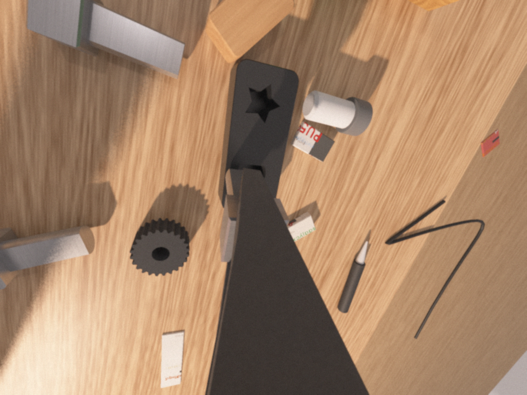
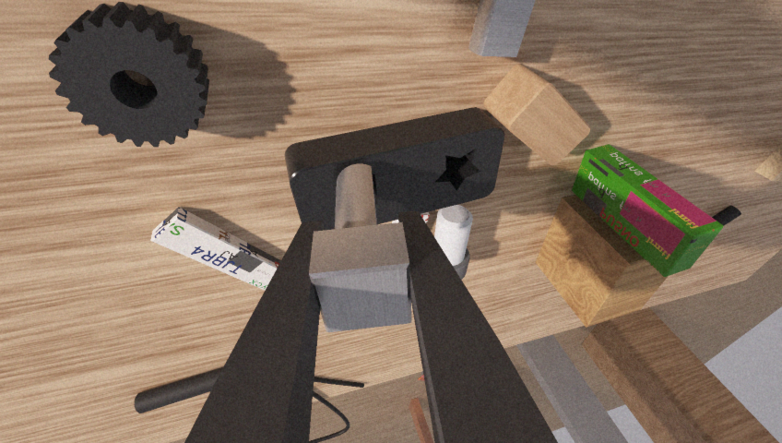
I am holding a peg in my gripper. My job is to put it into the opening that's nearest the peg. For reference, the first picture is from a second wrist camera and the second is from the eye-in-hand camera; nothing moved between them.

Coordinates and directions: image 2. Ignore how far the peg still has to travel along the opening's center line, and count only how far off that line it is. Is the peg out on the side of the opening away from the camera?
No
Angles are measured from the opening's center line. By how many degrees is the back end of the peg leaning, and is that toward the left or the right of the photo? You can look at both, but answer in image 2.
11°, toward the left.
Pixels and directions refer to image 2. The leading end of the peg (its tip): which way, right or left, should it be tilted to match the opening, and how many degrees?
Left, 11°
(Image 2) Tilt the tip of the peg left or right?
Left
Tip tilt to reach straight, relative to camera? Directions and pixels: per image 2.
7° toward the camera.
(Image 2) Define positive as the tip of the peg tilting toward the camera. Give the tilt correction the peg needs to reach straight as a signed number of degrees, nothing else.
7
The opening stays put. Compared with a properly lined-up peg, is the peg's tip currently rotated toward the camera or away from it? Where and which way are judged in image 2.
The tip is rotated 7° away from the camera.
